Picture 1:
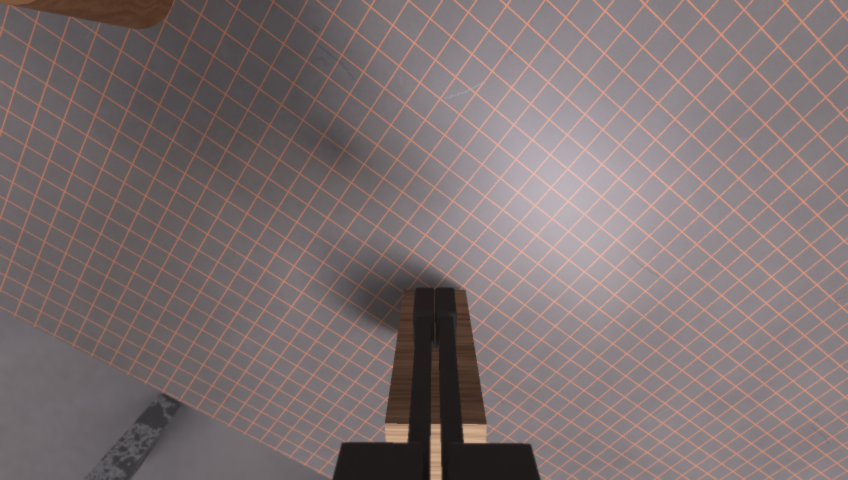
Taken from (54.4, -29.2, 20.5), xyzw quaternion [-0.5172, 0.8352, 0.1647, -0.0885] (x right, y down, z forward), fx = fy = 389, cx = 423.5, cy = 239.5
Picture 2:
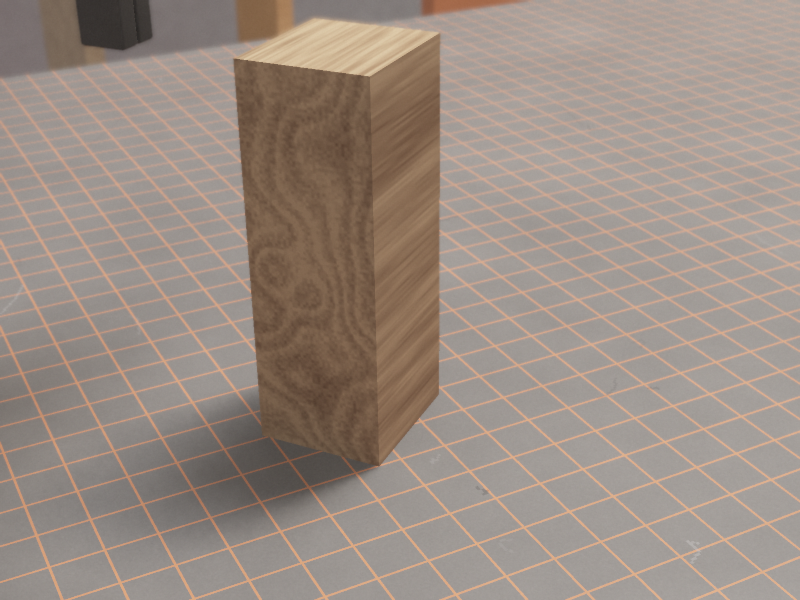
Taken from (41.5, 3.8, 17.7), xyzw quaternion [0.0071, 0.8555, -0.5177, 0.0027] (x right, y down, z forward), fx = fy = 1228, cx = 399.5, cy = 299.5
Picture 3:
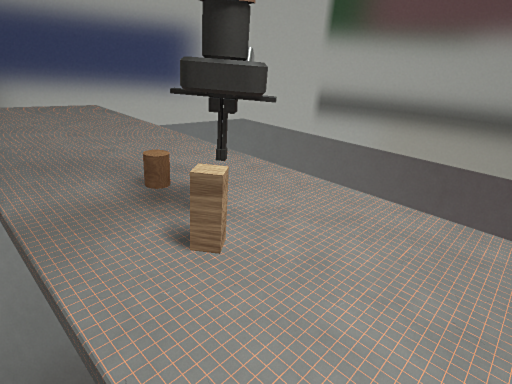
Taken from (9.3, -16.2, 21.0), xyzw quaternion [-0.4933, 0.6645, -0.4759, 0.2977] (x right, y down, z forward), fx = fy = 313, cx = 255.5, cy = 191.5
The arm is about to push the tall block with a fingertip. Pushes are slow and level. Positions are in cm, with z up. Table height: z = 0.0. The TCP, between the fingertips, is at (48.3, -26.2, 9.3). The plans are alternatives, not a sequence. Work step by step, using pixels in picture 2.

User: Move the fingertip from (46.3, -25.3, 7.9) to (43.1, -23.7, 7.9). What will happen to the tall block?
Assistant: Center of mass: (346, 243)
Path: (197, 106) to (326, 126)
The push is 7.9 cm up, and the edge of the base is 1.7 cm past the center of mass.
Tipping takes table friction over about 0.2, and most tables have more.
Answer: It starts to tip over.

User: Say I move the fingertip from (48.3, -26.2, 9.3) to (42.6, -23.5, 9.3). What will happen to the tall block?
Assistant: Center of mass: (346, 243)
Path: (117, 41) to (343, 71)
The push is 9.3 cm up, and the edge of the base is 1.7 cm past the center of mass.
Tipping takes table friction over about 0.2, and most tables have more.
Answer: It starts to tip over.
